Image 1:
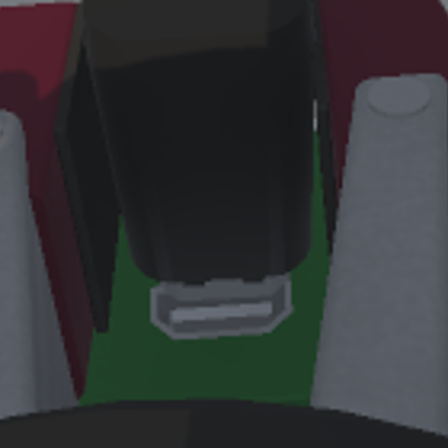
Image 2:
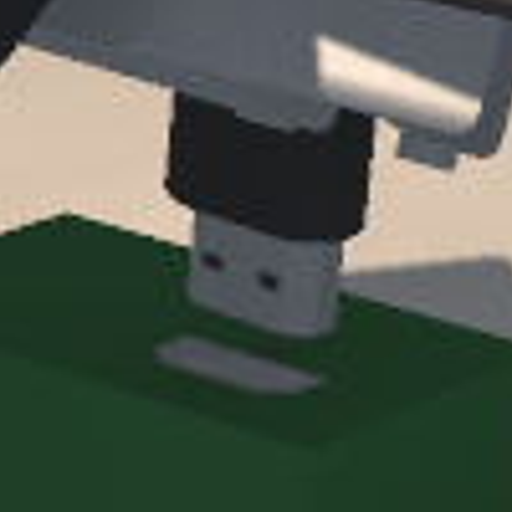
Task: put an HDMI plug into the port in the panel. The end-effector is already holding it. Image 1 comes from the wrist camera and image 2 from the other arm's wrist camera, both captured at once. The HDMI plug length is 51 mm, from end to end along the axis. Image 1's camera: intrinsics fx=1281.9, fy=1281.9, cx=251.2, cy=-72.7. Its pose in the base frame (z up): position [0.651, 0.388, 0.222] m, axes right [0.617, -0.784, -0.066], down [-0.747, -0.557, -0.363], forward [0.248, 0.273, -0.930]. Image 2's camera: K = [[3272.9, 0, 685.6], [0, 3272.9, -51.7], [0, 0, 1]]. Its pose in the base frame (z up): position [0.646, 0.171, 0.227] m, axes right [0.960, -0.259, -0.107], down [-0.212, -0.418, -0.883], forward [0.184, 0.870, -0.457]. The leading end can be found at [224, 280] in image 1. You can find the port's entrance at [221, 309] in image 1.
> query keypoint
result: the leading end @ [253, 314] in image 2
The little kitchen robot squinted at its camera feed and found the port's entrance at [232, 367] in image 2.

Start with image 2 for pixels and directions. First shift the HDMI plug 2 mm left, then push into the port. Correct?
Not yet. Tilt the HDMI plug's back end 4° left, pivoting on its leading end. Then make that move, and push it straight in.
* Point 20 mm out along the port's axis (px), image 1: [200, 230]
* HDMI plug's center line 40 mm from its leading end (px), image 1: [203, 69]
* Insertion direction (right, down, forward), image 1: [0.08, 0.62, 0.78]
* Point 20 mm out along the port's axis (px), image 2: [239, 139]
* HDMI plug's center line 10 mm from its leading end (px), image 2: [264, 201]
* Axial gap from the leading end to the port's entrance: 5 mm
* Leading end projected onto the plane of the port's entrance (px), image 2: [251, 365]
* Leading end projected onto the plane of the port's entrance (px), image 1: [228, 296]
